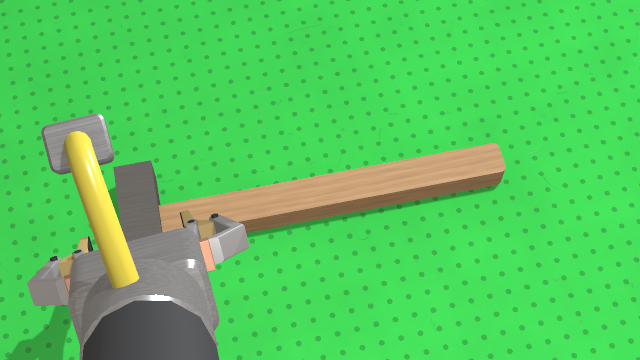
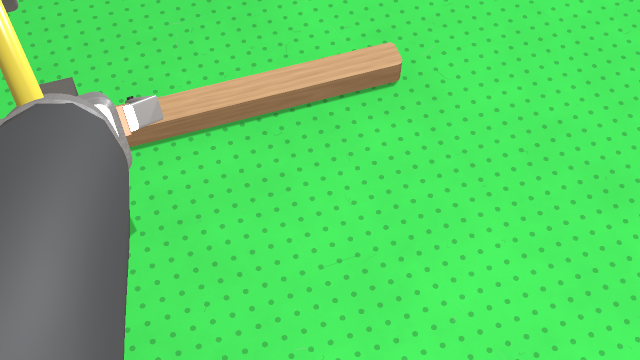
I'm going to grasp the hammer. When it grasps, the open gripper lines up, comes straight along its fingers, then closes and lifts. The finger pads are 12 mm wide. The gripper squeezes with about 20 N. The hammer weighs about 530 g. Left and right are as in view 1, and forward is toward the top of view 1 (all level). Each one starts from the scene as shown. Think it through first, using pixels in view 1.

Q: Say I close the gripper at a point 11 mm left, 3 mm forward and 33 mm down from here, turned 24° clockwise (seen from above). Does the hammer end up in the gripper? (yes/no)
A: Open fingertips: [86, 243] and [172, 253]
Their height above the table: 17 mm
Way in: clear.
The fingers overlap it by 20 mm from their tips.
Width at the pads: 25 mm
Once gripped, the pads press on it about 10° from head-on.
Weight: about 530 g
Center of mass: [168, 219]
The pads can hold that.
Answer: yes

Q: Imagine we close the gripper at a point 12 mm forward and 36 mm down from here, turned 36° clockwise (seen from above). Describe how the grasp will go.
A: Open fingertips: [107, 225] and [187, 251]
Their height above the table: 15 mm
Way in: clear.
The fingers overlap it by 23 mm from their tips.
Width at the pads: 37 mm
Once gripped, the pads press on it about 5° from head-on.
Weight: about 530 g
Center of mass: [168, 219]
The pads can hold that.
Answer: It's held firmly, and lifts cleanly.

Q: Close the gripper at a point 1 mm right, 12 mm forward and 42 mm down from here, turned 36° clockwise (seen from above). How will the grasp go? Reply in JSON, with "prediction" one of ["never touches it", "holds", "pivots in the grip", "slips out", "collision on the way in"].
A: Open fingertips: [110, 229] and [189, 255]
Their height above the table: 9 mm
Way in: clear.
The fingers overlap it by 31 mm from their tips.
Width at the pads: 38 mm
Once gripped, the pads press on it about 5° from head-on.
Weight: about 530 g
Center of mass: [168, 219]
The pads can hold that.
Answer: {"prediction": "holds"}

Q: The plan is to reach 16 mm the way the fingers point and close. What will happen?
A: Open fingertips: [92, 236] and [180, 213]
Their height above the table: 39 mm
Way in: clear.
Between the pads: nothing. They close 11 mm to the side of it.
Answer: The fingers miss it, and close on air.
